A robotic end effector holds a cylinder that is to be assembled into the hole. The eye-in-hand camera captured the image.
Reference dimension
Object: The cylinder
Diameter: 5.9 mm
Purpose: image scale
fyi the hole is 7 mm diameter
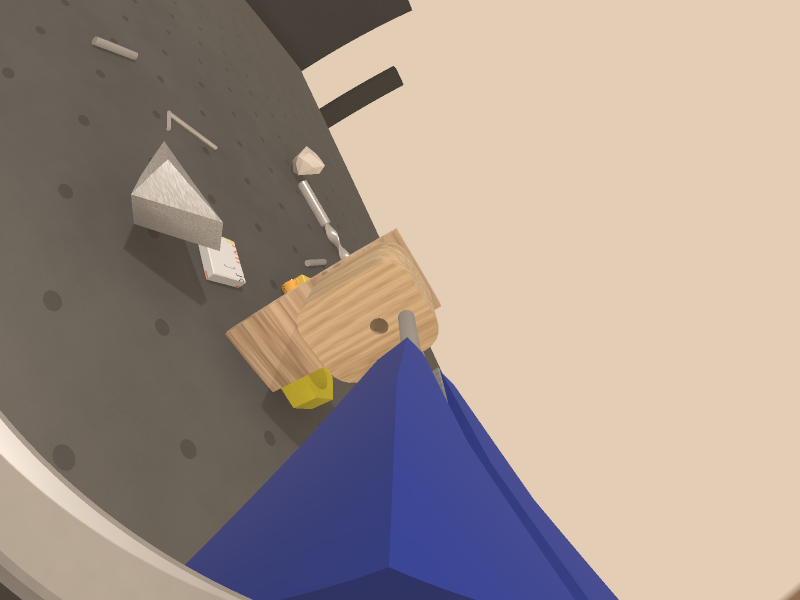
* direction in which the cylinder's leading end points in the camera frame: [-0.04, -0.38, 0.92]
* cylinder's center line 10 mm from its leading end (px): (408, 330)
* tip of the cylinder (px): (406, 317)
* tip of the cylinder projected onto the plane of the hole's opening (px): (405, 309)
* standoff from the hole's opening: 6.4 mm
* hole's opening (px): (379, 326)
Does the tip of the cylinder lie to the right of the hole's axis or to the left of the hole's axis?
right
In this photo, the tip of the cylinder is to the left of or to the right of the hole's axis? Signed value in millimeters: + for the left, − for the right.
-9.8
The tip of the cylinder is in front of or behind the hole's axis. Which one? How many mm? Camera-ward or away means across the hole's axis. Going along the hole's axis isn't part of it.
in front, 7.0 mm
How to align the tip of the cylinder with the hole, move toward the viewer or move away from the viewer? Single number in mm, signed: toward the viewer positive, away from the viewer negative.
-7.0
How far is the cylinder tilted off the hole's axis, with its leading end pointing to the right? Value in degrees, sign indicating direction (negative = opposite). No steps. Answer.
-2
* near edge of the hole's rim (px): (379, 318)
